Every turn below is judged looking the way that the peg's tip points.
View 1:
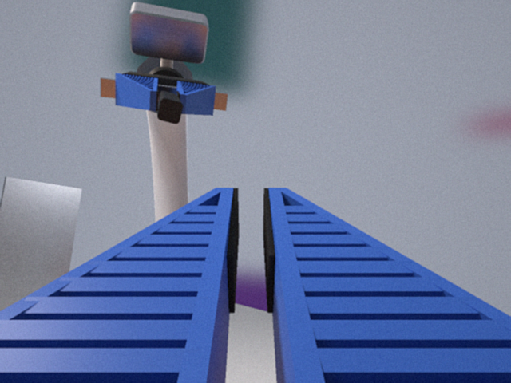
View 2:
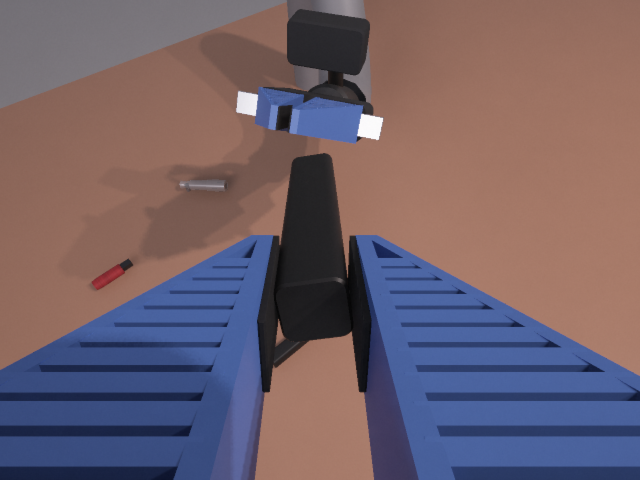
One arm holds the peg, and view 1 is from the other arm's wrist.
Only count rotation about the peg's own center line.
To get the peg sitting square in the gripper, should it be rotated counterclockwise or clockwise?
Clockwise
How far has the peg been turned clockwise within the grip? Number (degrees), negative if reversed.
-9
